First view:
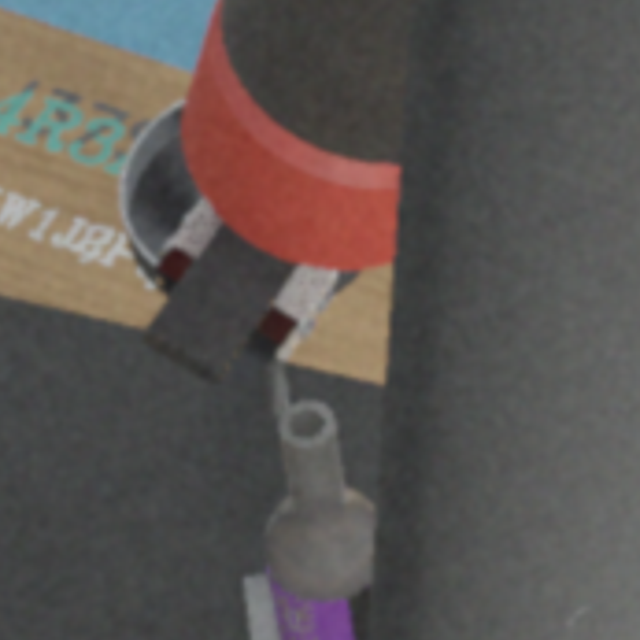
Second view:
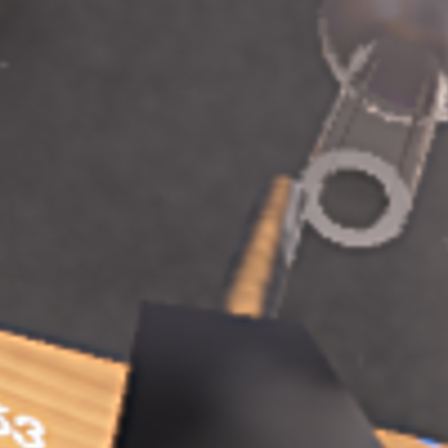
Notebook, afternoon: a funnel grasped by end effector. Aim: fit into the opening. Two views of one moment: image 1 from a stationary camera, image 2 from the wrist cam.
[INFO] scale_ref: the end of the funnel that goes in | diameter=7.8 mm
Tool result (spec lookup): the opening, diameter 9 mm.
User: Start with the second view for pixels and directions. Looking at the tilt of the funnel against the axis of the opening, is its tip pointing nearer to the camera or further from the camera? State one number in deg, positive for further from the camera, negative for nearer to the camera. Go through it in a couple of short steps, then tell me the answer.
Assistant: If it were straight, the funnel would be seen about 35° from end-on
It's seen about 37° from end-on
Its rear end leans 37 - 35 = 2° further from the camera, so its tip points nearer to the camera
Final answer: -2
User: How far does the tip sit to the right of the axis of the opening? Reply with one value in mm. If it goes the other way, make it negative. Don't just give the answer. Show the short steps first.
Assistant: Tip at (282, 197), opening at (353, 199)
Gap along the axis ≈ 4.0 mm
Pushed straight in, it lands at (290, 181)
Its miss has a component of 64.8 px to the left
Scale that way ≈ 8.12 px/mm
Offset = 64.8 / 8.12 = 8.0 mm
Final answer: -8.0
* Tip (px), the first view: (275, 405)
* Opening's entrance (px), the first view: (306, 423)
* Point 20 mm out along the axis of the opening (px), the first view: (299, 375)
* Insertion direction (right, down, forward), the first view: [0.04, 0.70, 0.72]
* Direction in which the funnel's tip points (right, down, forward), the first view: [-0.01, 0.64, 0.77]
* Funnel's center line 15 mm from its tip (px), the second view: (256, 276)
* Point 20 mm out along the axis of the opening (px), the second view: (315, 294)
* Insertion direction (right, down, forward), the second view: [0.35, -0.53, 0.77]
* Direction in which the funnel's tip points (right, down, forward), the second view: [0.28, -0.59, 0.75]
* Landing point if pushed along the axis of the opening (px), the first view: (276, 414)
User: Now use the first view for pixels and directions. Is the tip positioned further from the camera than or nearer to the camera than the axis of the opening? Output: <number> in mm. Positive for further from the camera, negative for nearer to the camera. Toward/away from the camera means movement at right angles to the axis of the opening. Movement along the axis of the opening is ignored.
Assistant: 4.3
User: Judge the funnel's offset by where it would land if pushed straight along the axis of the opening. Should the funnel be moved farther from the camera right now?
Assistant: No
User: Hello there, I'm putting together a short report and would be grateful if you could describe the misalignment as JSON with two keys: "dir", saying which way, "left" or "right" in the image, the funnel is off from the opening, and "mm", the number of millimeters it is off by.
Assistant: {"dir": "left", "mm": 6.8}
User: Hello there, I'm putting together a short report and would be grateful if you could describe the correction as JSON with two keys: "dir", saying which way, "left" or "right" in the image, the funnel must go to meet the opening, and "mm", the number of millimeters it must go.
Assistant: {"dir": "right", "mm": 6.8}
